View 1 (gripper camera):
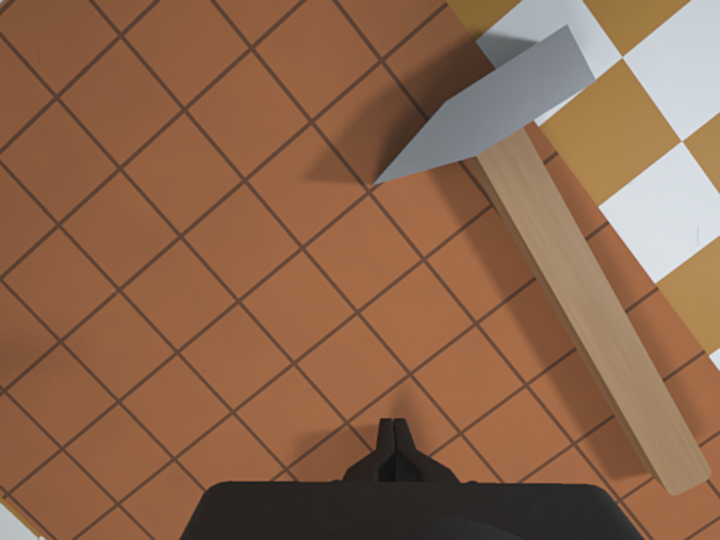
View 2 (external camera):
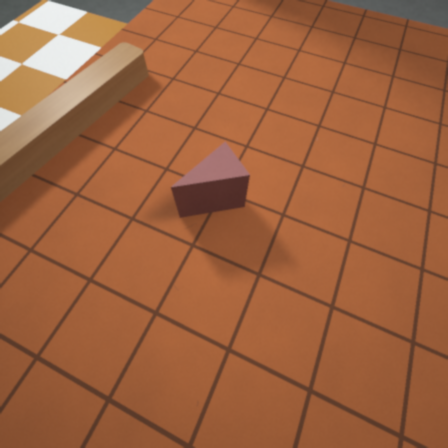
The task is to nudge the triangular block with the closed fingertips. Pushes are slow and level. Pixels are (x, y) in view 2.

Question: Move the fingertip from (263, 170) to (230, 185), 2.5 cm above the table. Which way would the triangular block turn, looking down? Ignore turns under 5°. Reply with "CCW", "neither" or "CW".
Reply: CW
